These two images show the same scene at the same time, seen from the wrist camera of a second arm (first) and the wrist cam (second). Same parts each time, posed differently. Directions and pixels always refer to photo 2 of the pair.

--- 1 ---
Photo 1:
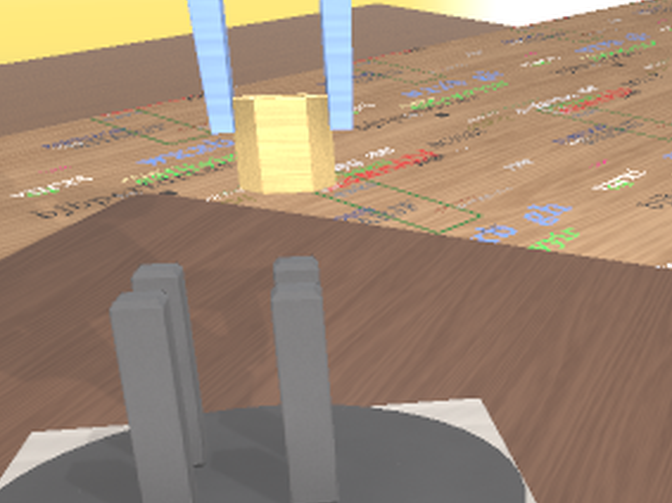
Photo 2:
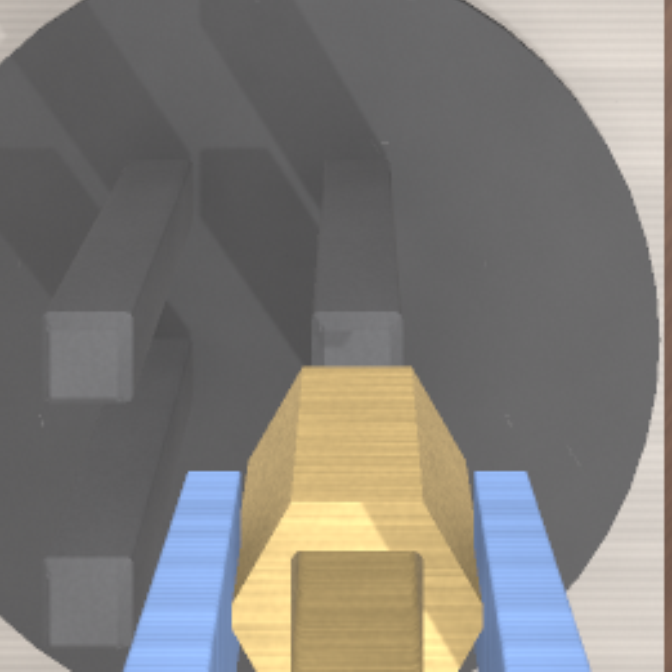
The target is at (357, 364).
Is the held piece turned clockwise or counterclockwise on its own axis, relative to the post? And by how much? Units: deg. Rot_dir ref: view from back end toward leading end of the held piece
0°

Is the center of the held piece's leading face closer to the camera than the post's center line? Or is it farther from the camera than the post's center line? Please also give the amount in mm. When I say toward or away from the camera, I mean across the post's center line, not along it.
0.0 mm

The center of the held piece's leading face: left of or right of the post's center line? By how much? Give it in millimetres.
0.0 mm
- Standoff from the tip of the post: 19.9 mm

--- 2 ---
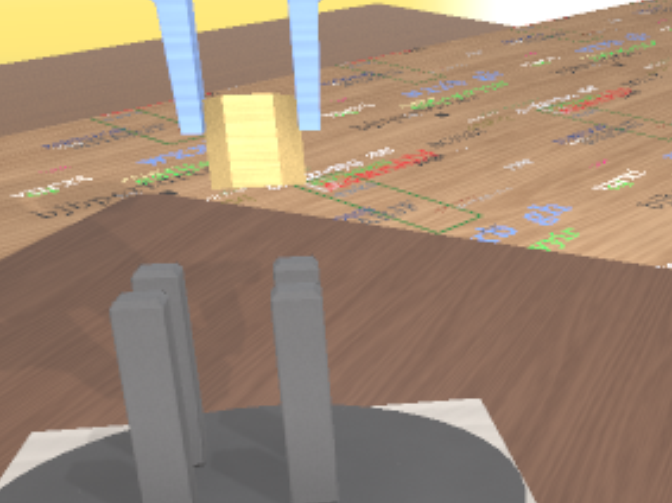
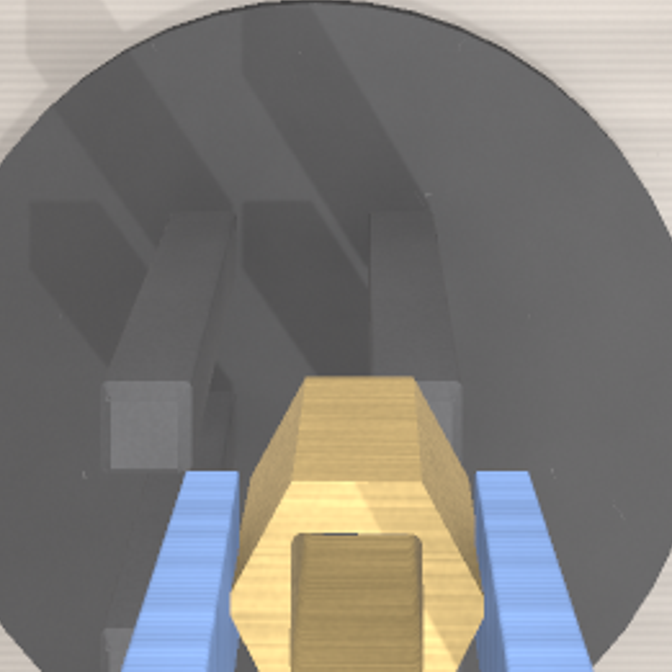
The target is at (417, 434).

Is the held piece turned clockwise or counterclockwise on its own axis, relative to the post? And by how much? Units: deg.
0°

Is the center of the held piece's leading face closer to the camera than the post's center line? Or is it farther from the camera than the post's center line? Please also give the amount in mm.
Closer, 7.7 mm

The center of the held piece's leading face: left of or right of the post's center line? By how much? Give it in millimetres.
Left, 7.7 mm
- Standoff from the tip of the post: 19.4 mm

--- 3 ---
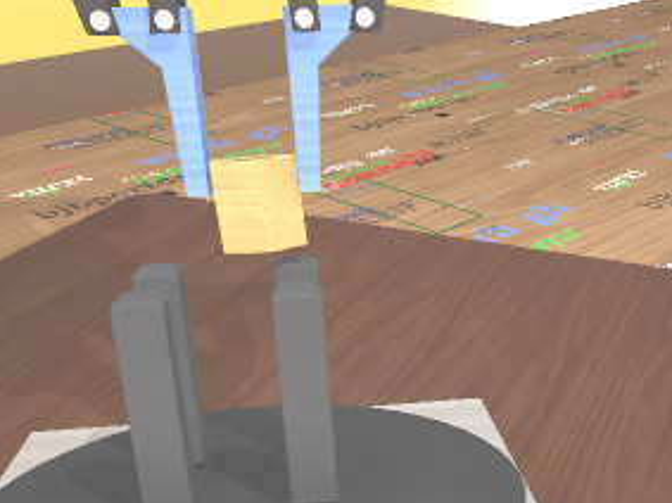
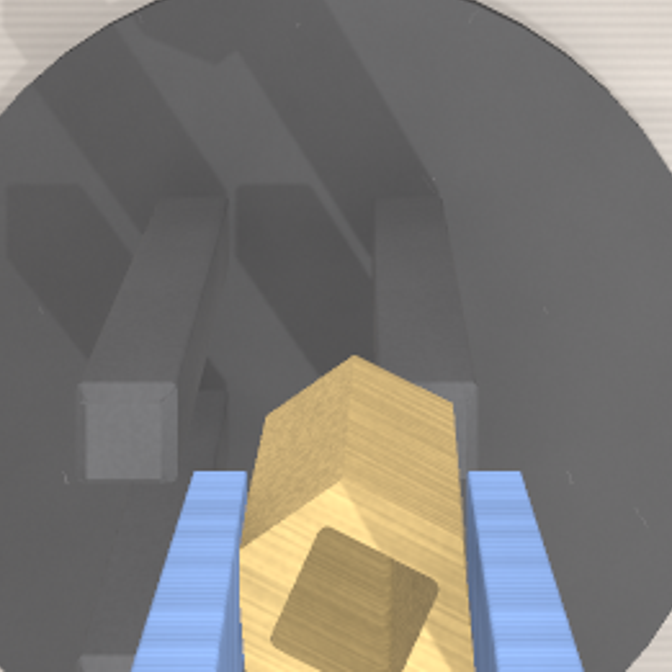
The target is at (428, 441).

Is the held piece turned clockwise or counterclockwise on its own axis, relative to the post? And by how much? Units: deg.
Clockwise, 25°

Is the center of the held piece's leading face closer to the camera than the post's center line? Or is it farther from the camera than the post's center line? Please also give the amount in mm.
Closer, 0.5 mm

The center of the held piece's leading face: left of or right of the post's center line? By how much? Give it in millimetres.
Left, 8.0 mm
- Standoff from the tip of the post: 4.2 mm

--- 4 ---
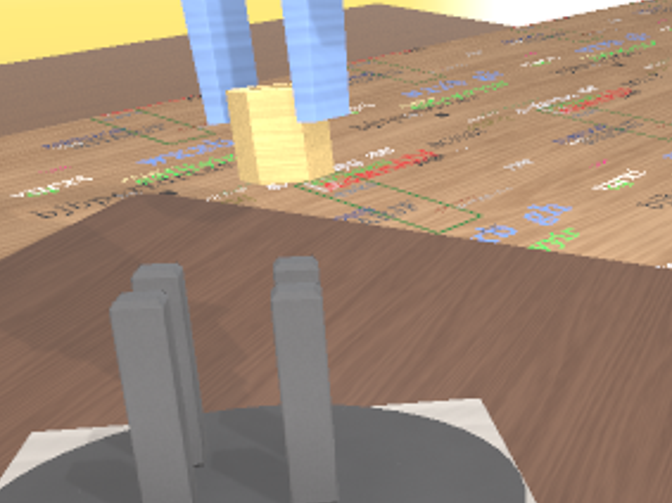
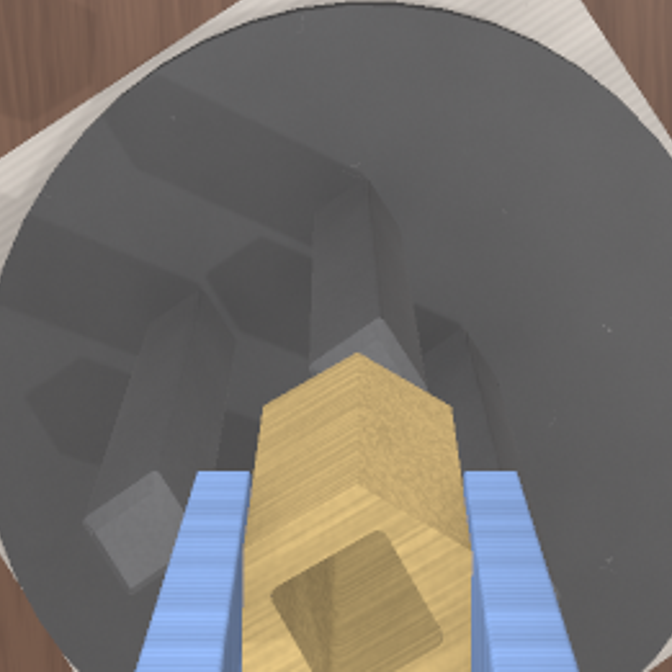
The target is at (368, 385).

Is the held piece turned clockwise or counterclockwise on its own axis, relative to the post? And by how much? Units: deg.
Clockwise, 3°

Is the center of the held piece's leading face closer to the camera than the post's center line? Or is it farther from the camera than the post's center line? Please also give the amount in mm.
Closer, 3.4 mm

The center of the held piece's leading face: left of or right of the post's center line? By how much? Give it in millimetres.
Left, 2.0 mm
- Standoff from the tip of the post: 22.2 mm

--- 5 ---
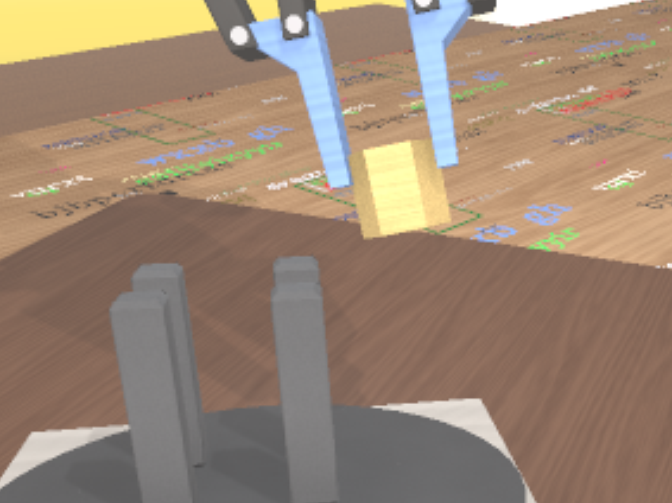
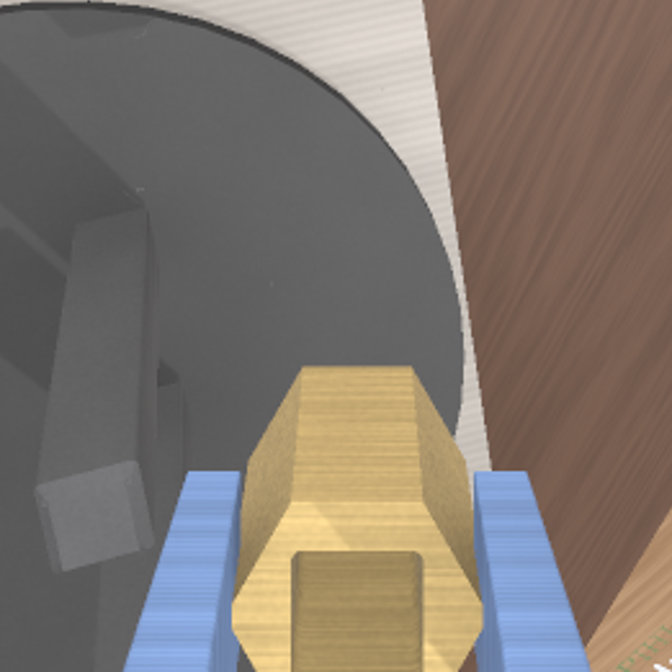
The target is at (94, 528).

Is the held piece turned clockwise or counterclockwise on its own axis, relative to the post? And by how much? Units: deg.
Clockwise, 9°

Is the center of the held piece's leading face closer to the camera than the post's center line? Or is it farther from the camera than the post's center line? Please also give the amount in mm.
Closer, 8.7 mm

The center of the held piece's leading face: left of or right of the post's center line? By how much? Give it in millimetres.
Right, 31.9 mm
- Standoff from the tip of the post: 5.8 mm
